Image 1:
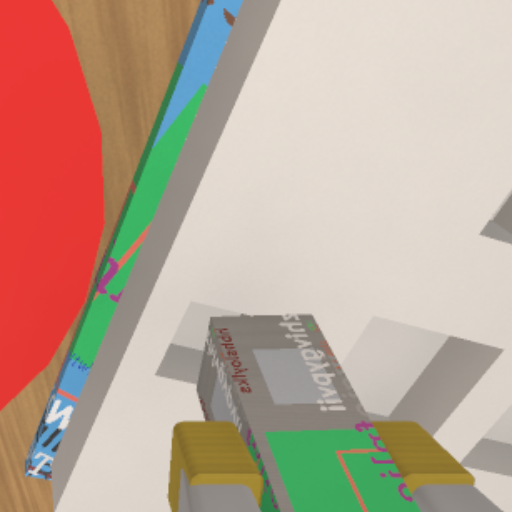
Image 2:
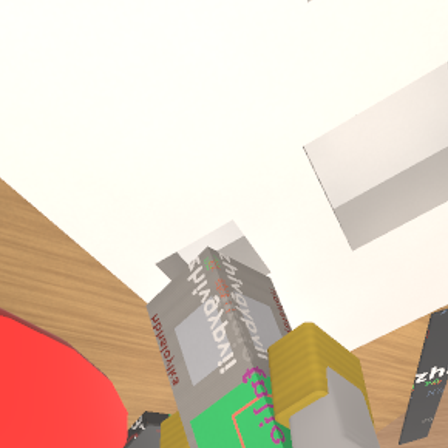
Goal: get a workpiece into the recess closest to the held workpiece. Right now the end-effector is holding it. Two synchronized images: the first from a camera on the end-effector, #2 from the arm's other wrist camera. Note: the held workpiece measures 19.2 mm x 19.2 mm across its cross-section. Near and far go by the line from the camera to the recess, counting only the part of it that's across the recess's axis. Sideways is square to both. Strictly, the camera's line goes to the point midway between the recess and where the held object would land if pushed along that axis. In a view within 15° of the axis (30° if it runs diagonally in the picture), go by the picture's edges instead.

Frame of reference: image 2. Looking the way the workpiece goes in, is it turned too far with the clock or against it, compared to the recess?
Against it
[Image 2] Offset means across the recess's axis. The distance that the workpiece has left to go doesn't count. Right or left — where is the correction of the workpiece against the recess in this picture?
Right
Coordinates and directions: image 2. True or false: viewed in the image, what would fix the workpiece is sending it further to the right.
True
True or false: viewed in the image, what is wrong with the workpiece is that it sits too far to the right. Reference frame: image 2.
False
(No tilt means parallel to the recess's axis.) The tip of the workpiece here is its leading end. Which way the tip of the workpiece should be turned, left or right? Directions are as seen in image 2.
It should be turned to the right.
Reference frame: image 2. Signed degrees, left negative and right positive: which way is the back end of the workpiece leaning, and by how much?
+3.3°
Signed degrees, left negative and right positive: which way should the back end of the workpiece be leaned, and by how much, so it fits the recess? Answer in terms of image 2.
-3.3°
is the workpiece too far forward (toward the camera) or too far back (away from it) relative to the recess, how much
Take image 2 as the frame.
too far forward, 8.6 mm
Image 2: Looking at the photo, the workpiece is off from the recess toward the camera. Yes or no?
Yes
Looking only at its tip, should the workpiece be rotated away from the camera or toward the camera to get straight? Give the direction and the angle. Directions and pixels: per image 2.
Away from the camera, 4.9°
